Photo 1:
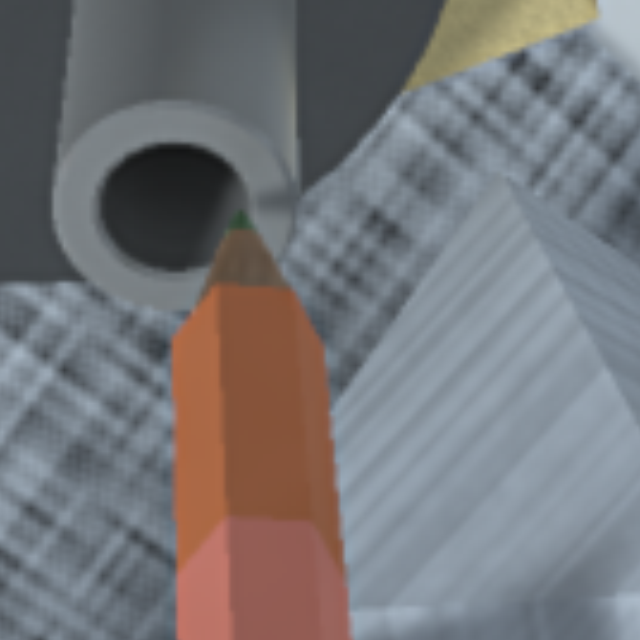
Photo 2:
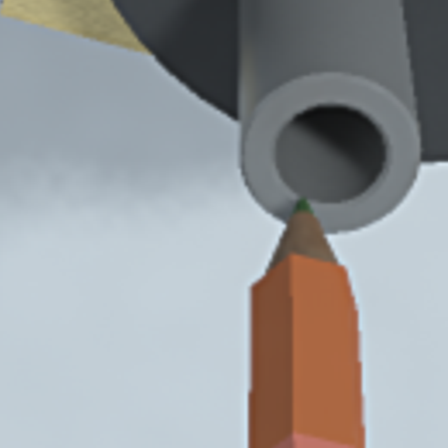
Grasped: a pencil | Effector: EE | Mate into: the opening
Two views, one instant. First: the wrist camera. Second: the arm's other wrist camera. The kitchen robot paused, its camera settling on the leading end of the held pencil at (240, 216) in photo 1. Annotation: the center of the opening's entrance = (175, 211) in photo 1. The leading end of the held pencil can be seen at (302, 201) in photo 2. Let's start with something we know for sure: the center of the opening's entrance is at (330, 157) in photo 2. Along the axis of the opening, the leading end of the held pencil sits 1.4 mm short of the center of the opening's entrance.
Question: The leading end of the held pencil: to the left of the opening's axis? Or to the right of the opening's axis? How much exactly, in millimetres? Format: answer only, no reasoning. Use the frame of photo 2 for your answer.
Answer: left, 2.4 mm
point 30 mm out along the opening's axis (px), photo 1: (160, 509)
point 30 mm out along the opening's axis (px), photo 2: (342, 361)

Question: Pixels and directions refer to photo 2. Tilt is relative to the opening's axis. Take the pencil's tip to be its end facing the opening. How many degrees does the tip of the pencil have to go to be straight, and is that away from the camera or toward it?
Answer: 2°, away from the camera
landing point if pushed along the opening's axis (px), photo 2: (302, 193)
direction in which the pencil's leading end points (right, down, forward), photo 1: [-0.03, -0.47, 0.88]

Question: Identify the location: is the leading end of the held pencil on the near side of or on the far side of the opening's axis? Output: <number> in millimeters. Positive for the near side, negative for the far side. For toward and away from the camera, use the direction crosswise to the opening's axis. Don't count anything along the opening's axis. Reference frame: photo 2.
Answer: -3.2

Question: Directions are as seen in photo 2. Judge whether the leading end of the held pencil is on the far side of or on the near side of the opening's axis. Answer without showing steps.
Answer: far side
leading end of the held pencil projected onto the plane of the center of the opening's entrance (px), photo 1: (241, 204)
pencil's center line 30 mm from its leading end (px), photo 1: (257, 508)
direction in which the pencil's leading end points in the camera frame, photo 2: [0.02, -0.52, 0.85]

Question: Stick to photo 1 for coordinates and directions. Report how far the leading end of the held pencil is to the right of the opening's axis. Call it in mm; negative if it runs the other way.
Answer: 3.9

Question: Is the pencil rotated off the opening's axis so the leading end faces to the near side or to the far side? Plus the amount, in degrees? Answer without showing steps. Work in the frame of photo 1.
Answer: far side, 1°
